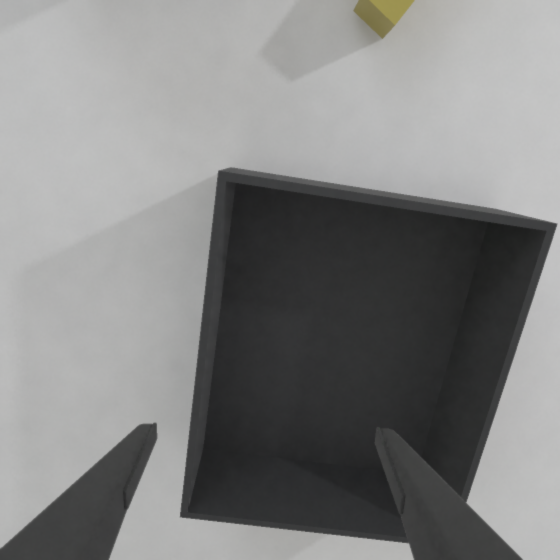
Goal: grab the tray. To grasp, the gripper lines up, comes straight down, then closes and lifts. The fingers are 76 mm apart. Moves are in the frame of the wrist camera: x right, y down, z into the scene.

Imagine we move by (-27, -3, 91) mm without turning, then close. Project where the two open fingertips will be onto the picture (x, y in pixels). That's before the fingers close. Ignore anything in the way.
(154, 368) and (291, 371)

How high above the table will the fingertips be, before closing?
33 mm

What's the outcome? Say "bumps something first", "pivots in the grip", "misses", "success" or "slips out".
success

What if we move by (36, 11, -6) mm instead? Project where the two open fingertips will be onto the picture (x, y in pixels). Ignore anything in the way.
(261, 470) and (487, 474)

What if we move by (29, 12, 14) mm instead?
(244, 450) and (442, 454)

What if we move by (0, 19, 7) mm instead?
(164, 475) and (372, 479)

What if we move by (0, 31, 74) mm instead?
(197, 440) and (344, 443)

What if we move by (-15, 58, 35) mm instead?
(145, 538) and (322, 541)

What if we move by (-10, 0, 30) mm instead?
(153, 405) and (336, 409)

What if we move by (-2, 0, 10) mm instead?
(159, 420) and (363, 424)
